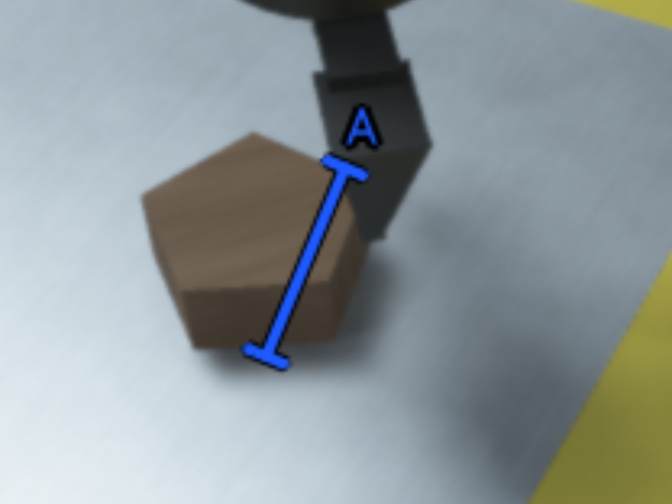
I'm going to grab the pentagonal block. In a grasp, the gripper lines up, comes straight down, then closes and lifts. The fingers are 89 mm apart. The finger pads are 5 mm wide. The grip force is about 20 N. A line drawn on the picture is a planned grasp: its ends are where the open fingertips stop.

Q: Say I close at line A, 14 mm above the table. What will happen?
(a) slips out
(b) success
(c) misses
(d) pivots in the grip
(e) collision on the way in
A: b
